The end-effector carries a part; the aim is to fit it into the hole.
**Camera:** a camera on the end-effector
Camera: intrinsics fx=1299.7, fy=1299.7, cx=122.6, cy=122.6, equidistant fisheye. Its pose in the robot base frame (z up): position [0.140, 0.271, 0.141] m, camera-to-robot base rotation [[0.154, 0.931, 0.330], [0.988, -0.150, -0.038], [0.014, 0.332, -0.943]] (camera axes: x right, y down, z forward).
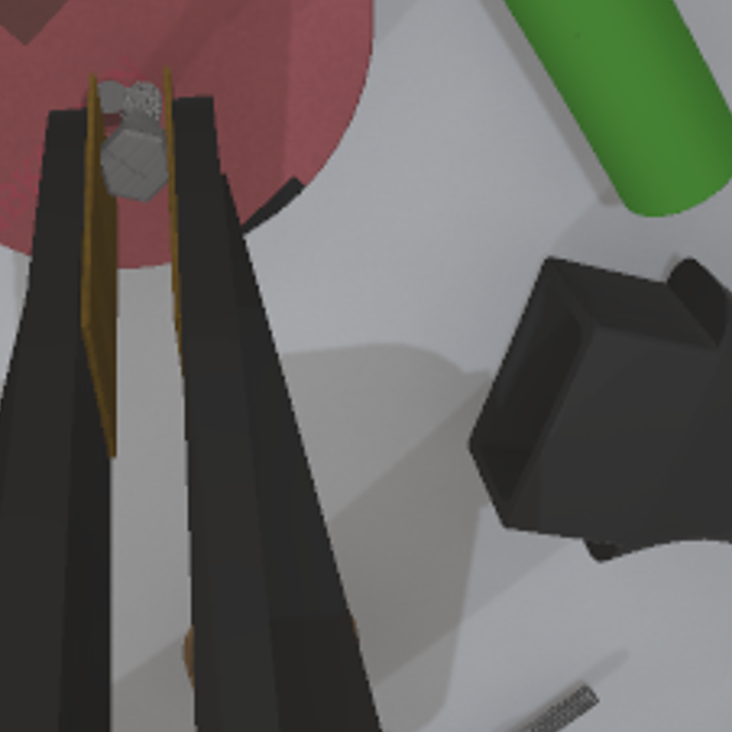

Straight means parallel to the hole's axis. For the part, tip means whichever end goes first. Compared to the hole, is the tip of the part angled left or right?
Right.
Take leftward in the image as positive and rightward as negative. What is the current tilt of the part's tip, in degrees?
-3.2°
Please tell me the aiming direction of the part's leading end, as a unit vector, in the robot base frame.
[0.05, 0.05, -1.00]
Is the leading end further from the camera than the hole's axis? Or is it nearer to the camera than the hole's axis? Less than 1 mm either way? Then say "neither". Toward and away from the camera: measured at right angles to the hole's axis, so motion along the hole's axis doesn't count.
neither
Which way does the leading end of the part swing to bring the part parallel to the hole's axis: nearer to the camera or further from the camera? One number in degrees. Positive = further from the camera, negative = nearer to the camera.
-2.4
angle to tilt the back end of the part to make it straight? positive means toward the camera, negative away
-2.4°
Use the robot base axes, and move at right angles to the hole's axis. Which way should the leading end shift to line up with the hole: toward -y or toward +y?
-y
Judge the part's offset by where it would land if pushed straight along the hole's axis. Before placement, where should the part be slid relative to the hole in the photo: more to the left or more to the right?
It should be slid more to the left.
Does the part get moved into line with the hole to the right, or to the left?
left
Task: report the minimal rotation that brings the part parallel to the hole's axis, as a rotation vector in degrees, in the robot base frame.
[-3, 3, 0]
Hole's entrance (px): (109,105)
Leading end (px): (143,99)
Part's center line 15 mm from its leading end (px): (138,144)
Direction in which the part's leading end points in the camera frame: [0.04, -0.29, 0.95]
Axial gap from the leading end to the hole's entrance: 0.4 mm
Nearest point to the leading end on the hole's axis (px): (109,106)
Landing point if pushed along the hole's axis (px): (143,98)
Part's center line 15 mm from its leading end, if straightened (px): (147,150)
